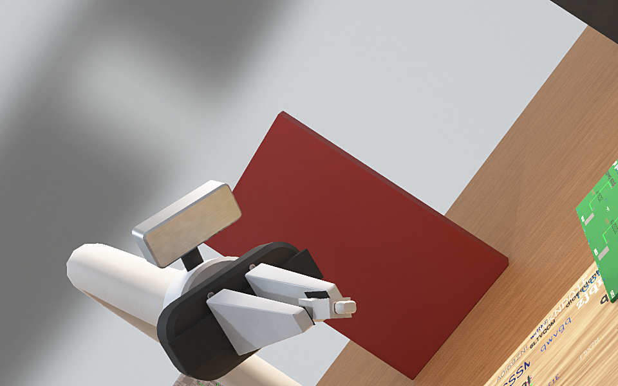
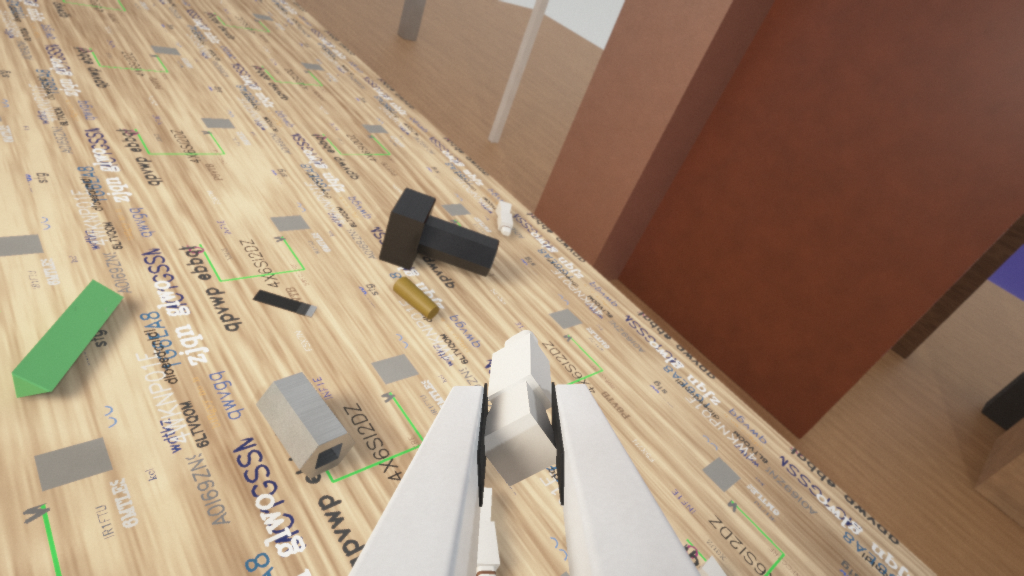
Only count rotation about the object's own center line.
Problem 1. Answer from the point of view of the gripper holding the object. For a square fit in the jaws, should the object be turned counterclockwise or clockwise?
Clockwise

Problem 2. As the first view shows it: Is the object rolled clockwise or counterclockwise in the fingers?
Clockwise
